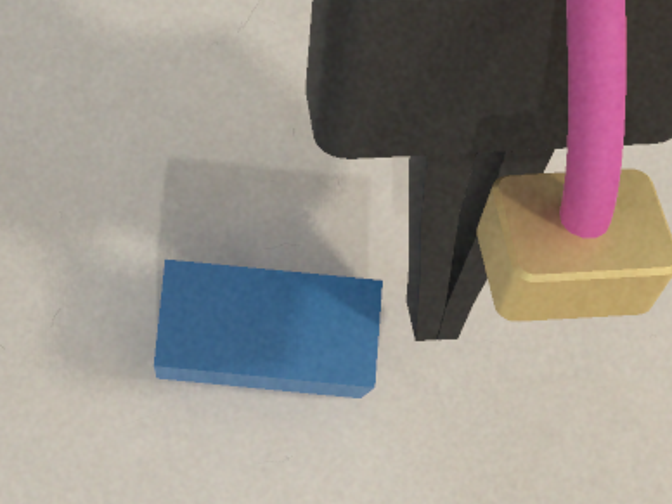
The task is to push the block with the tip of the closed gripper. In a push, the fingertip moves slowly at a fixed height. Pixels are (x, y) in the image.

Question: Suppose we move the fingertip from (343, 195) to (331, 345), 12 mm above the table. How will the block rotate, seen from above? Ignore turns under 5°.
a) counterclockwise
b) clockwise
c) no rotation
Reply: b
